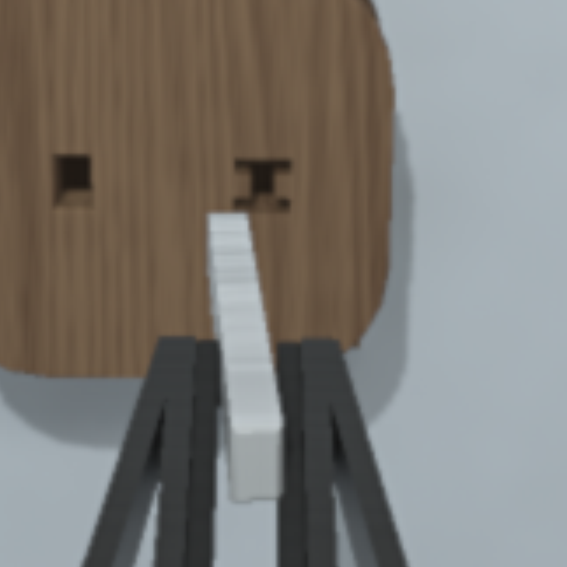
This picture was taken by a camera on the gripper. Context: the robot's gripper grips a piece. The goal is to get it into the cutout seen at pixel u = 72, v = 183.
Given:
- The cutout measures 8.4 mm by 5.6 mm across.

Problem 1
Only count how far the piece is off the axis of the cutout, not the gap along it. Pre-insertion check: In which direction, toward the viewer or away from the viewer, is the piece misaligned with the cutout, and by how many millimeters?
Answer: Toward the viewer, 12.6 mm
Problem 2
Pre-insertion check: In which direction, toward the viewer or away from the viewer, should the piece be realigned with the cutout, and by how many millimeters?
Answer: Away from the viewer, 12.6 mm
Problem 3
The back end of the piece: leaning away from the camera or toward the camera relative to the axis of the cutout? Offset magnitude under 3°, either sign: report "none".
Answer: none
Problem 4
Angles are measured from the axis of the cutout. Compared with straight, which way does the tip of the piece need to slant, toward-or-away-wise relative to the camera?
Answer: Toward the camera
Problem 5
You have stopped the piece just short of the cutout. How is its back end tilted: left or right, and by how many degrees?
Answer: Right, 4°
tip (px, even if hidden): [227, 240]
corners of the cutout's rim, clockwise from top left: [54, 156], [91, 157], [91, 210], [54, 209]
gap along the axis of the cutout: 37.6 mm
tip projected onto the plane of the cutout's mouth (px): [232, 133]
